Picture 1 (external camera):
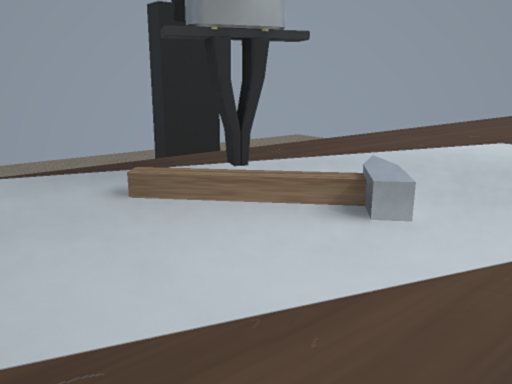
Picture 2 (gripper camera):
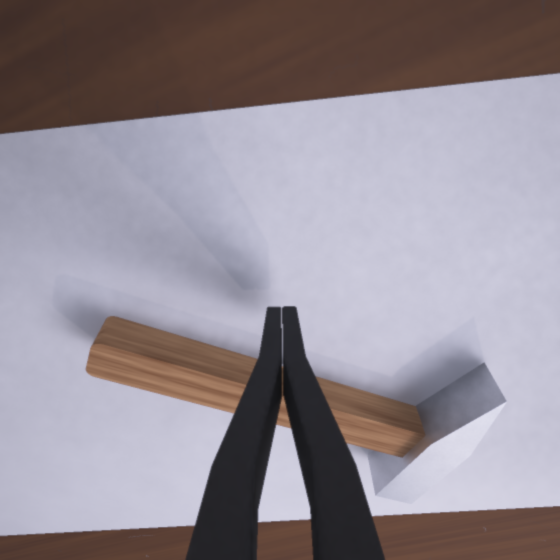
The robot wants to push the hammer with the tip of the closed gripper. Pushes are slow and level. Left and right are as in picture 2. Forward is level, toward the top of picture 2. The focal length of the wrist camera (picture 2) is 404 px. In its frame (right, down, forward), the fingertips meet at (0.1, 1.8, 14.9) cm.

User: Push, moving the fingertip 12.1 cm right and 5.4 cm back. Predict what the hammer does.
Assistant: It slides, and turns clockwise by about 40° (seen from above).

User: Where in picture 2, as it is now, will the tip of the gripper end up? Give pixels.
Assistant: (553, 418)

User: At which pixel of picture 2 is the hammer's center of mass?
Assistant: (410, 440)
